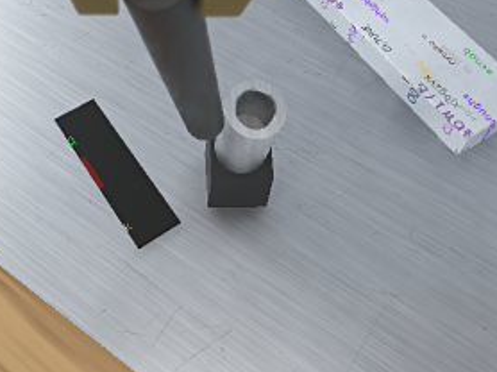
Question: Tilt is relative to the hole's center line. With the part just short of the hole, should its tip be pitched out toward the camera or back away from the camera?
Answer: Out toward the camera

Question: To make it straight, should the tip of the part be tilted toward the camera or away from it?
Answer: The tip should be tilted 9° toward the camera.

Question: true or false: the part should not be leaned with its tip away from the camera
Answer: true

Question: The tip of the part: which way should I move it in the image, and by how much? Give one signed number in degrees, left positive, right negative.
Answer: 4°

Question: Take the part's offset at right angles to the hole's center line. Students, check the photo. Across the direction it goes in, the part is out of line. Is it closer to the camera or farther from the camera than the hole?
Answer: Closer

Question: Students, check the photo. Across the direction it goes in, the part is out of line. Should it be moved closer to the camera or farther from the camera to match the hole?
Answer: Farther

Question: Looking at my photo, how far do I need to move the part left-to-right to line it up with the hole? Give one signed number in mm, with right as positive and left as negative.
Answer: +15 mm
